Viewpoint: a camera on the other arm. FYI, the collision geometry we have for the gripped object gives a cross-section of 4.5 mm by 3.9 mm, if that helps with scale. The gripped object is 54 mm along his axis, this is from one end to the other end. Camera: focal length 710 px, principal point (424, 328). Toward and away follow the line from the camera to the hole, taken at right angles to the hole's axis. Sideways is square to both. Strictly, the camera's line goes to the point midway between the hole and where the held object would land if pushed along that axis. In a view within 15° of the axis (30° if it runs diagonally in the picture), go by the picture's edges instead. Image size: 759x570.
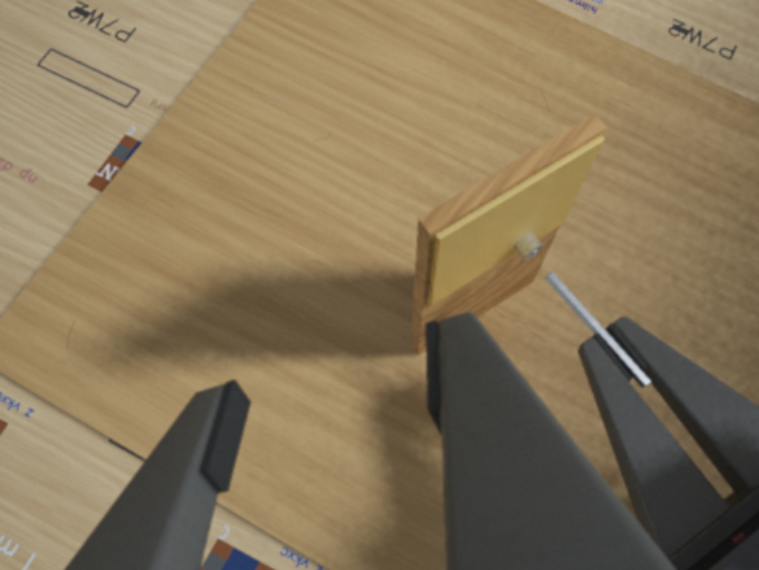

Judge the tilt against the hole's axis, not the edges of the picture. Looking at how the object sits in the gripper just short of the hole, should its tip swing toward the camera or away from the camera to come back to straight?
Its tip should swing 5.9° away from the camera.
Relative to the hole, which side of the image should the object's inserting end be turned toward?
Right
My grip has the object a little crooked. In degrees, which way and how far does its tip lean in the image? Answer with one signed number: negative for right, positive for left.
3.5°
